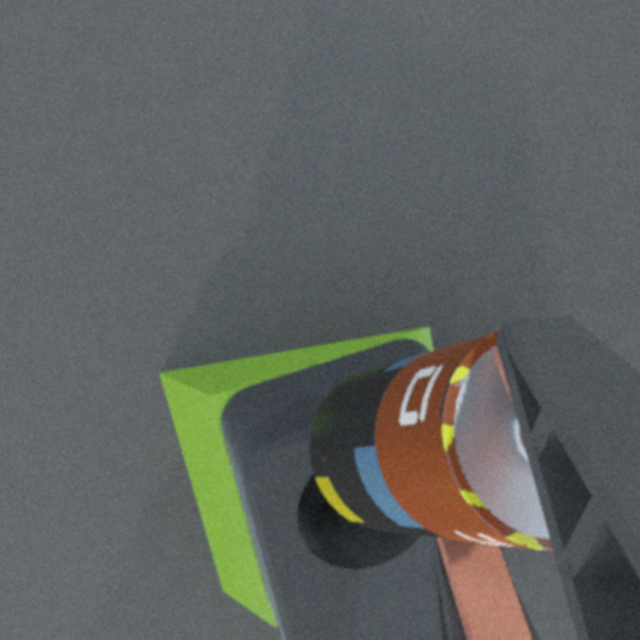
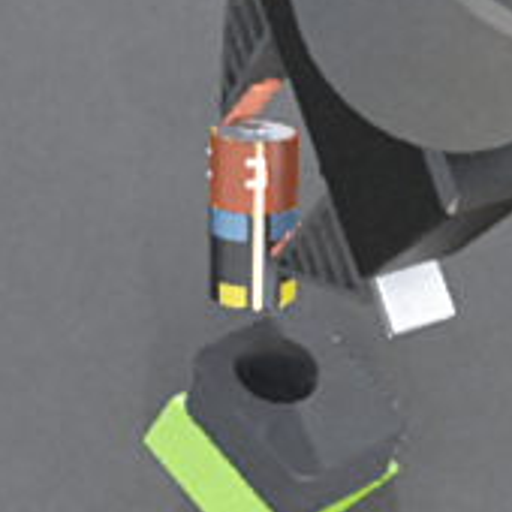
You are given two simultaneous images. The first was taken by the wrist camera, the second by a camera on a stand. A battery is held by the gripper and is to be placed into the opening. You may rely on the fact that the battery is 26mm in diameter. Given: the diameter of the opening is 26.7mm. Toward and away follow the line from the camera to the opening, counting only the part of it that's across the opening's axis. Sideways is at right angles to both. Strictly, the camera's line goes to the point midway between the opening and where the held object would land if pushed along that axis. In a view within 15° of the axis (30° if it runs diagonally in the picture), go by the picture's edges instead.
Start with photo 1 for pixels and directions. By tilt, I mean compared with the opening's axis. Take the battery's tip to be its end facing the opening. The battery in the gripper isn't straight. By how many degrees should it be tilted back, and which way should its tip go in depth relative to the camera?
25.8°, tip toward the camera

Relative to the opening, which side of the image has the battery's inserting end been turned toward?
Left

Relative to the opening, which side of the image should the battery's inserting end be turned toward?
Right

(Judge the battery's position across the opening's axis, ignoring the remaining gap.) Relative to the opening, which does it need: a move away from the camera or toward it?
away

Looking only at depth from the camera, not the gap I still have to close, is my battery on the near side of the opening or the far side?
It's on the near side.

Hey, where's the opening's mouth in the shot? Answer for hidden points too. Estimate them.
[366, 506]

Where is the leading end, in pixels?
[383, 448]

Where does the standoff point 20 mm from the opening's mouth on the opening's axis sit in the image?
[406, 575]

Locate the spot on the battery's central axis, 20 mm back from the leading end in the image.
[435, 443]

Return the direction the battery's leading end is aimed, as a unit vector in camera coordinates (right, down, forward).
[-0.23, 0.27, 0.93]

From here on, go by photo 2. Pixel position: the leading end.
[251, 295]

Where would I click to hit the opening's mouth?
[276, 369]

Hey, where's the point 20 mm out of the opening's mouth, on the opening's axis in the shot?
[290, 327]

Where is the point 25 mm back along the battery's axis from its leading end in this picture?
[253, 214]

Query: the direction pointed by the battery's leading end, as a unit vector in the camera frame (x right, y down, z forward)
[-0.03, 0.88, 0.46]

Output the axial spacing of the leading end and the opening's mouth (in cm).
1.3

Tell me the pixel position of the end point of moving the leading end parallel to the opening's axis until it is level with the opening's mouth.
[243, 322]

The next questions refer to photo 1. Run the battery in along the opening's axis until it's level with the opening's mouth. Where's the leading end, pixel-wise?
[358, 412]

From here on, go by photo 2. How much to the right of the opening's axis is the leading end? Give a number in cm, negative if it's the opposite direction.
-1.4
